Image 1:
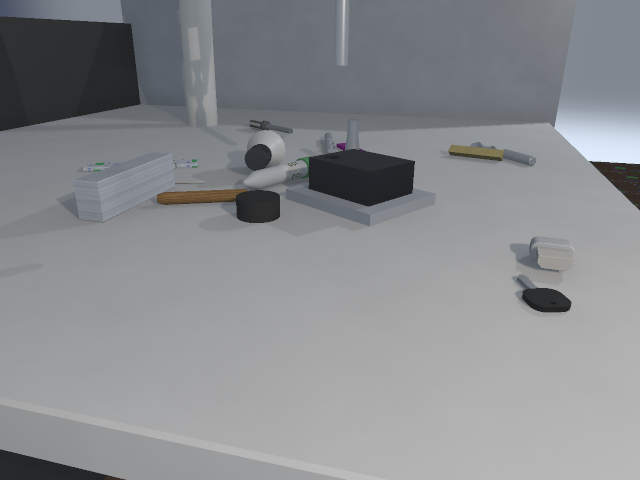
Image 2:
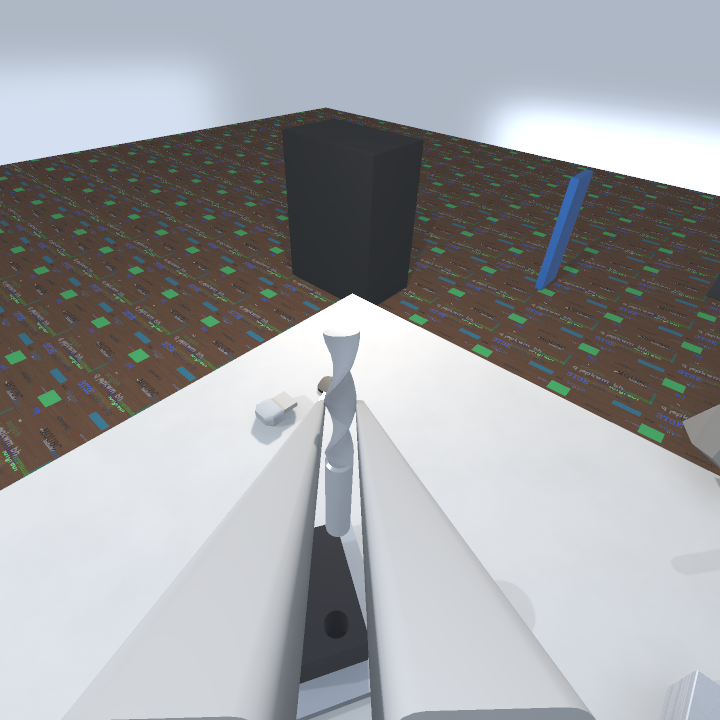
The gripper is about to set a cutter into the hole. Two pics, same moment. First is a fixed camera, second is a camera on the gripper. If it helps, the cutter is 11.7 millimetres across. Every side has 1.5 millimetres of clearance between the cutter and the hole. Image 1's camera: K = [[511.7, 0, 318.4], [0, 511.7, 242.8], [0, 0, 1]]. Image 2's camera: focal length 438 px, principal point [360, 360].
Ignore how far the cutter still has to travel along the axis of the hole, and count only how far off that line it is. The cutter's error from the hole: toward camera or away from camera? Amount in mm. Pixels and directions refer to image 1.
Toward camera, 13 mm.
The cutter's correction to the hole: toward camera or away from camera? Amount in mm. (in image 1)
Away from camera, 13 mm.
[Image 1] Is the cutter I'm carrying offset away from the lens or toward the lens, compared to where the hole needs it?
It's offset toward the lens.
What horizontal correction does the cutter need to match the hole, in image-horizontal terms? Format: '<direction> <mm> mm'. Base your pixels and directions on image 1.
left 7 mm
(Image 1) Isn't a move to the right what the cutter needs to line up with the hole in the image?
No
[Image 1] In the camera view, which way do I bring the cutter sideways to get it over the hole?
To the left
